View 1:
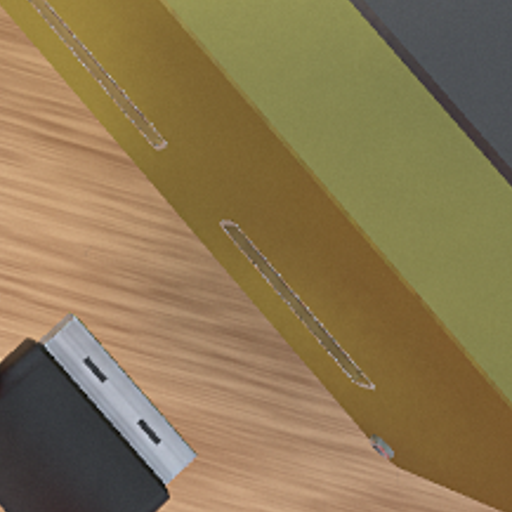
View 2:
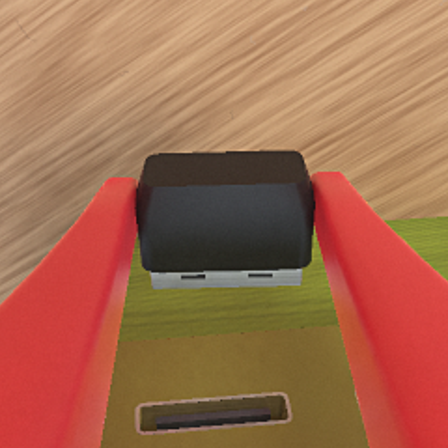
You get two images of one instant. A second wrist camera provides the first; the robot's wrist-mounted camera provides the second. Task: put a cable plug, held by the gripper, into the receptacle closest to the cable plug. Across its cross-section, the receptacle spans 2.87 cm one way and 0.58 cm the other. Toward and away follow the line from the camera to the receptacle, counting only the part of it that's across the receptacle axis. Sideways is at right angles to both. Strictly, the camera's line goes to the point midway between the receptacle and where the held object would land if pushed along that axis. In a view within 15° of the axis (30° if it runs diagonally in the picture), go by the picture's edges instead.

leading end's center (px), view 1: [133, 382]
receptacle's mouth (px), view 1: [295, 303]
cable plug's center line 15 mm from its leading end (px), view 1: [59, 451]
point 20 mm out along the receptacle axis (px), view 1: [189, 398]
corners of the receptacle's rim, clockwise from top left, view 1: [222, 225], [234, 224], [372, 386], [354, 381]
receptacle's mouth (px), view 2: [213, 413]
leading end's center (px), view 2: [226, 278]
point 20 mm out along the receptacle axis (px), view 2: [213, 345]
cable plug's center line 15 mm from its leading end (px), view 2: [225, 218]
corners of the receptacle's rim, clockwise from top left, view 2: [138, 406], [284, 394], [289, 419], [139, 432]
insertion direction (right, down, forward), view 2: [0.01, 0.78, 0.63]
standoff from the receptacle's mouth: 23.4 mm
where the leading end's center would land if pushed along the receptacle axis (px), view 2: [225, 358]
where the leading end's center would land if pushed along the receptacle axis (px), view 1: [247, 281]

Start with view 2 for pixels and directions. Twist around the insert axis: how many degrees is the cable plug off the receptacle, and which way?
5.2°, clockwise

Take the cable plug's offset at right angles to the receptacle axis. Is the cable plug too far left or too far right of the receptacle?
right

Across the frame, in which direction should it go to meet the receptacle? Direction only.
left

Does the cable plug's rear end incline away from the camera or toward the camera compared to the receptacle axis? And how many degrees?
0.2 deg toward

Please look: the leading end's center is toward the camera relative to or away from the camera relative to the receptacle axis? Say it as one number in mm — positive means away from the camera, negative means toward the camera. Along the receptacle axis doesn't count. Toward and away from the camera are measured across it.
13.4

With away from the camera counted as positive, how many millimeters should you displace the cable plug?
-13.4 mm

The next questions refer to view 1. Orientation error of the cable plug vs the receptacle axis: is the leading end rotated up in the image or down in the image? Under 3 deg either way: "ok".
ok

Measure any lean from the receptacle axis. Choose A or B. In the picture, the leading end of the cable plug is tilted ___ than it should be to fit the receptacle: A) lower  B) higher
B
